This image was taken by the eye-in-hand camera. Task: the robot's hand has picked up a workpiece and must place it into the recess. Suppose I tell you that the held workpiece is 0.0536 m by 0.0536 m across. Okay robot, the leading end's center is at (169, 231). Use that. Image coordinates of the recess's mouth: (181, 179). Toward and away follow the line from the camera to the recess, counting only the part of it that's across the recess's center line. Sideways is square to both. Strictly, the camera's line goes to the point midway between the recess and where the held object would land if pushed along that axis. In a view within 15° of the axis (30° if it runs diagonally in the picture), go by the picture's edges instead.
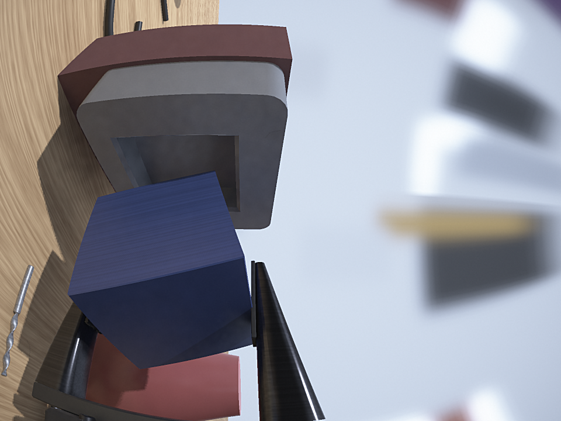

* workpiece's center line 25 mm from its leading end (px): (171, 269)
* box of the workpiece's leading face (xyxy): [97, 170, 230, 279]
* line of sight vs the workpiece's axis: 38 deg
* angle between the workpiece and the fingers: 19 deg
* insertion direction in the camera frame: [-0.04, -0.84, 0.54]
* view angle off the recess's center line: 53 deg
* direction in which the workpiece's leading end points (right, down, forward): [-0.35, -0.55, 0.76]
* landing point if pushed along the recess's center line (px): (178, 185)

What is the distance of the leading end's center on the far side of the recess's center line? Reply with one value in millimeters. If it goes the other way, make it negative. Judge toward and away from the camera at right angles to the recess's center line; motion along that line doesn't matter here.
+6

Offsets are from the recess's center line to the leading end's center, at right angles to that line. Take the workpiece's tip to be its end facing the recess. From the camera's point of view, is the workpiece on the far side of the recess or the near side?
The far side

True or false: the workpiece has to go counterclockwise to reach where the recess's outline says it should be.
False.

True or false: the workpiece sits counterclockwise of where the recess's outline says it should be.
True.

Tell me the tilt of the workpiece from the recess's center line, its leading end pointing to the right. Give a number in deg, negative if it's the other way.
-8

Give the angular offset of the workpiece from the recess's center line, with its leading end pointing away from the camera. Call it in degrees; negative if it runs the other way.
+27

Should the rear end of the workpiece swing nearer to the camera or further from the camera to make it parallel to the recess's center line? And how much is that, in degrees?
27 deg further
